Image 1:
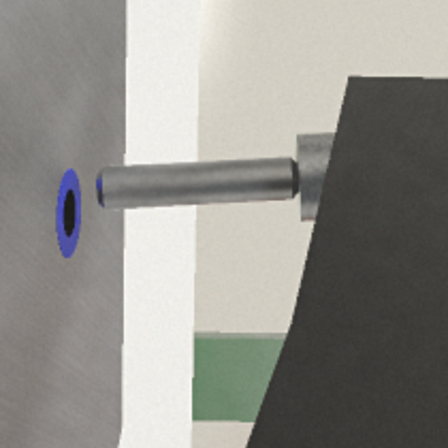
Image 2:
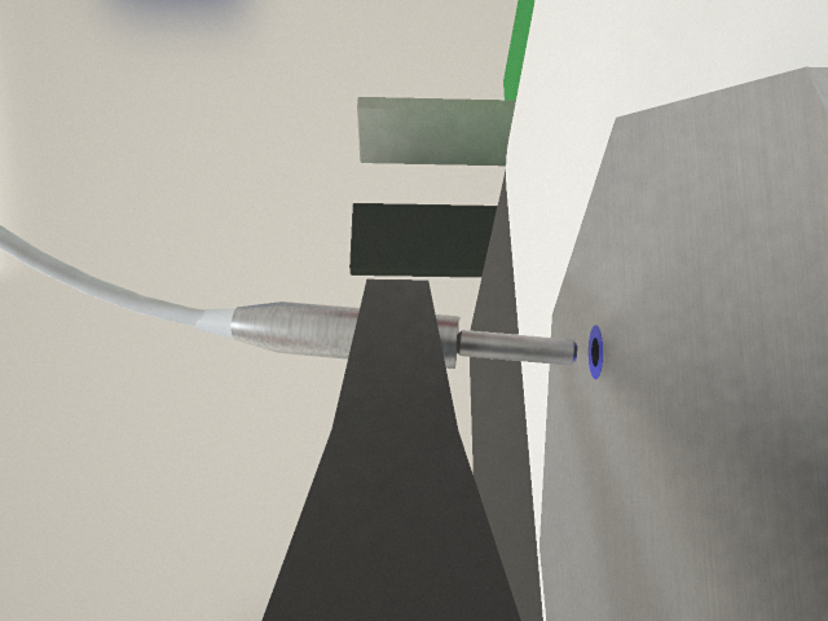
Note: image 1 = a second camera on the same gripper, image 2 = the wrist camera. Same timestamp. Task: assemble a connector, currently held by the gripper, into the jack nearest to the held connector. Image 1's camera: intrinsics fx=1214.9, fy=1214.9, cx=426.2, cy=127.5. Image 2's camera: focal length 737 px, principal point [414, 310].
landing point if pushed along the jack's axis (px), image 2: [591, 353]
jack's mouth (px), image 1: [69, 213]
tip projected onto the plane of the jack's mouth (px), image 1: [72, 188]
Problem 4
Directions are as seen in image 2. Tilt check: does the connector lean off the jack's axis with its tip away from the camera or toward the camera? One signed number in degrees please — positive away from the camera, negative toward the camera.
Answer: -7
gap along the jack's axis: 2.3 mm
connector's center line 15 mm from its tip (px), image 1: [265, 179]
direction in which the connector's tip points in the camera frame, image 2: [0.99, 0.08, -0.10]
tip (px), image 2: [576, 352]
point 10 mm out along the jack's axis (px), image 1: [181, 214]
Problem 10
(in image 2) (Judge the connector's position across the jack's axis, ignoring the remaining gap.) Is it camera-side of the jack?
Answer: No.
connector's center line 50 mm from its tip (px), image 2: [254, 324]
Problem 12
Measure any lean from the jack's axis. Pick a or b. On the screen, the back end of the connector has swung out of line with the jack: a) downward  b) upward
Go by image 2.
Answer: b
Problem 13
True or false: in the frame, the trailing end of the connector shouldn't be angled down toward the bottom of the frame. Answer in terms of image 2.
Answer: False
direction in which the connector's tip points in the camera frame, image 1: [-0.99, 0.05, -0.14]
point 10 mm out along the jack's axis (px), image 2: [528, 351]
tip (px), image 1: [98, 188]
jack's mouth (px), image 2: [595, 352]
